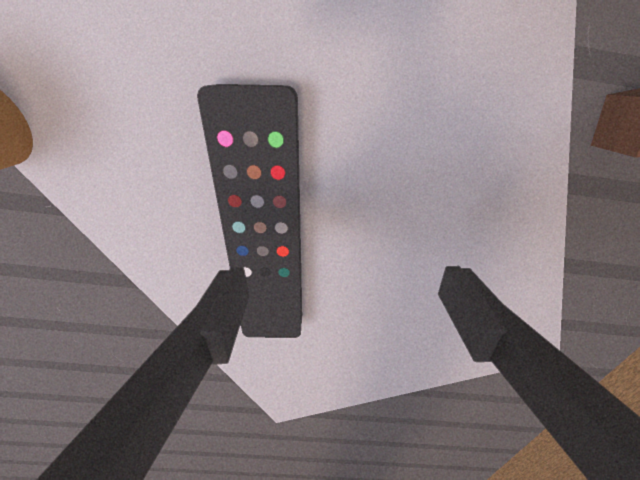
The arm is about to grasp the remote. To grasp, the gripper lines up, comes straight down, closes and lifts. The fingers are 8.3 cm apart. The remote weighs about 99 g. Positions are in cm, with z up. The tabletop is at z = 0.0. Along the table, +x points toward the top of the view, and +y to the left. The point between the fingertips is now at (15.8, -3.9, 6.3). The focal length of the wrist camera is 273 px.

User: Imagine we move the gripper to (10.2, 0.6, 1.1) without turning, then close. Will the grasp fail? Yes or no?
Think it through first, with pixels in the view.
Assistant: Open fingertips: (211, 295) and (330, 294)
Their height above the table: 1.1 cm
Way in: clear.
The fingers overlap it by 0.7 cm from their tips.
Width at the pads: 4.3 cm
Once gripped, the pads press on it head-on.
Weight: about 99 g
Center of mass: (264, 237), 4.6 cm horizontally from the middle of where it's gripped
The pads can hold that.
Answer: No
